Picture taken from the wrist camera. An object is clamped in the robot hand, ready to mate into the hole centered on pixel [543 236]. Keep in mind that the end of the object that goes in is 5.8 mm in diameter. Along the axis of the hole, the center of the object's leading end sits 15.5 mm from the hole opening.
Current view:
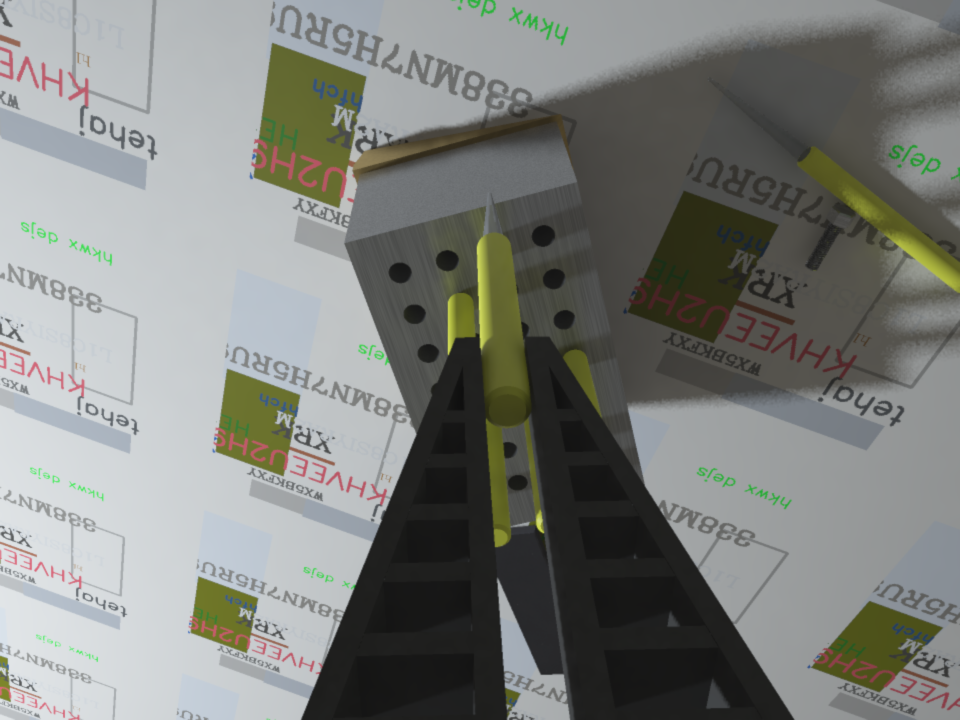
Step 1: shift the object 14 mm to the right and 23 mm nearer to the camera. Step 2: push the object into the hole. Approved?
Not yet. That move goes the wrong way. Swing the object's tail end 4° further from the camera, pivoting on its tip. Shift the object 14 mm to the right and 23 mm further from the camera. Then guide it straight in.

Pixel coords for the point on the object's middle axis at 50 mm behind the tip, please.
(494, 258)

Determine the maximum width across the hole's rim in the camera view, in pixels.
24 px

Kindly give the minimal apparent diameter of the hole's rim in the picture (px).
21 px

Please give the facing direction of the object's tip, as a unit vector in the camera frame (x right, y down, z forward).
[-0.02, -0.45, 0.89]

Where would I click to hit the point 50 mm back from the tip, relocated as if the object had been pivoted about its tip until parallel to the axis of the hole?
(498, 272)

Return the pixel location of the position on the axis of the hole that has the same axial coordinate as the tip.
(548, 257)
